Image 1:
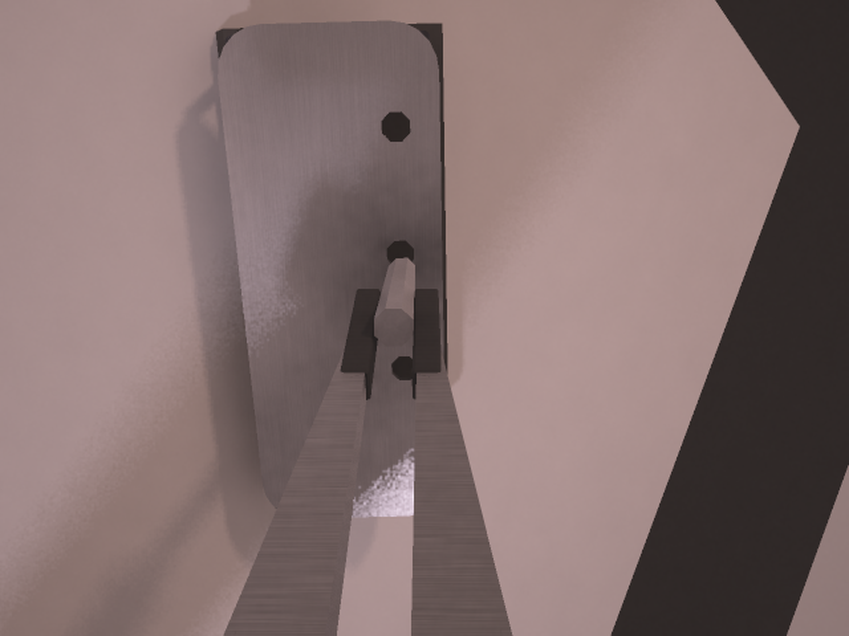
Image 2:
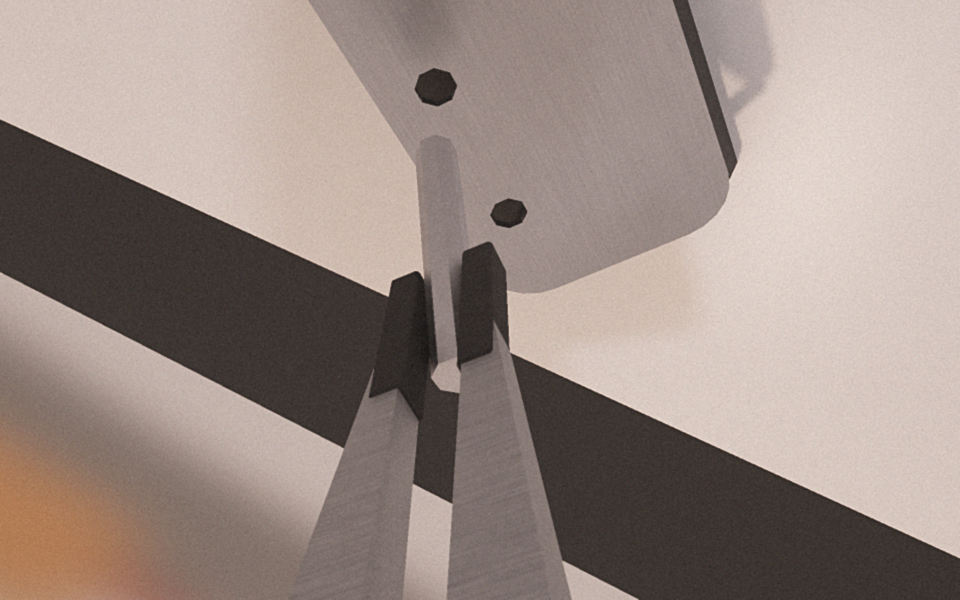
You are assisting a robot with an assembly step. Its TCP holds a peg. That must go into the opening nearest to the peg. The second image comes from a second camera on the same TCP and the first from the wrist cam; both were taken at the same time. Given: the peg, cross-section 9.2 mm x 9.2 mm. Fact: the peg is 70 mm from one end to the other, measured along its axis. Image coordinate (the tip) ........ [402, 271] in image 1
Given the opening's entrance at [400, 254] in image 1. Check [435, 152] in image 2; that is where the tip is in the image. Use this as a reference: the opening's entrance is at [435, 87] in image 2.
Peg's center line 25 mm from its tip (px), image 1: [399, 286]
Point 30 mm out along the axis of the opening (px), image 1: [397, 269]
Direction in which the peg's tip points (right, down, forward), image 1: [-0.01, -0.26, 0.96]
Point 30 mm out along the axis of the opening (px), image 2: [442, 150]
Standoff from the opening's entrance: 3.05 cm
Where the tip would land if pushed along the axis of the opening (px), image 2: [429, 88]
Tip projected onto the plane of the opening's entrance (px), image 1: [404, 255]
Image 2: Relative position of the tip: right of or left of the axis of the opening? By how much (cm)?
Left, 0.17 cm
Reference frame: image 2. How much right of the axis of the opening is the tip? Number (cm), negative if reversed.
-0.17
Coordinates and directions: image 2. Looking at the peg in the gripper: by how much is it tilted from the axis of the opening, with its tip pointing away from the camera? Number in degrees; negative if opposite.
-1
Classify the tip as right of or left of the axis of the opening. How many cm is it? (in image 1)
Right, 0.16 cm
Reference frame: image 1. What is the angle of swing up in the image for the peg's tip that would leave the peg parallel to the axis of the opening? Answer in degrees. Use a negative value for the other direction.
1
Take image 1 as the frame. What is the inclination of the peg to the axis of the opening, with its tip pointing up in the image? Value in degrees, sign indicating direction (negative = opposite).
-1
